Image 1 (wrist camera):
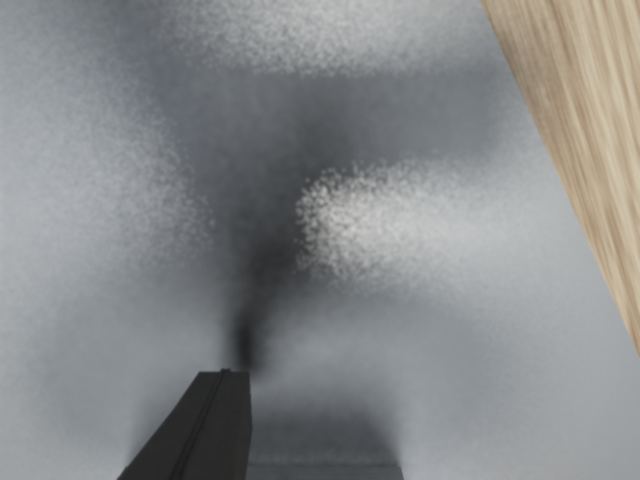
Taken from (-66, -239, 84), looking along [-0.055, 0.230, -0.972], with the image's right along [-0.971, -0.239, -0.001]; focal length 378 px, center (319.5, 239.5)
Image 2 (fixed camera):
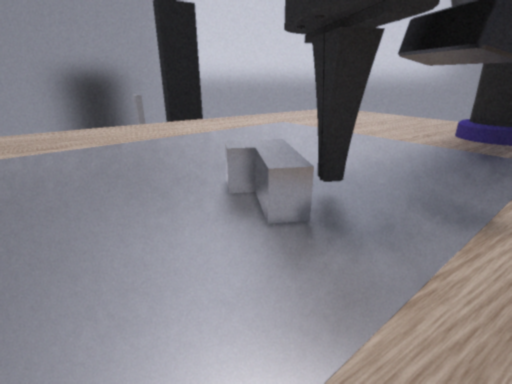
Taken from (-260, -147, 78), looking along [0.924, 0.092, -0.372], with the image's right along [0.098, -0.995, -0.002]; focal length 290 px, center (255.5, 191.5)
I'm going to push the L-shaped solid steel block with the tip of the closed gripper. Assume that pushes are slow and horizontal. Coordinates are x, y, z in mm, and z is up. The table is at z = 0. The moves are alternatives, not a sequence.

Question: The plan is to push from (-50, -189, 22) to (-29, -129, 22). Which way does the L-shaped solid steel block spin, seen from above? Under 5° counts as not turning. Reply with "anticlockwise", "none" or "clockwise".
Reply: anticlockwise

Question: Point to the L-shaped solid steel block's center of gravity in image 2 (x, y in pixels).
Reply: (268, 172)

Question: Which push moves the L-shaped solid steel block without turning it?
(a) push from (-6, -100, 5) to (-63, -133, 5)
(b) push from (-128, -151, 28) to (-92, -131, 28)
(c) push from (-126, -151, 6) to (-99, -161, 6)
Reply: (a)

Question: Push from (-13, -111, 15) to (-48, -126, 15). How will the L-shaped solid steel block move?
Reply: It slides along with almost no turn.
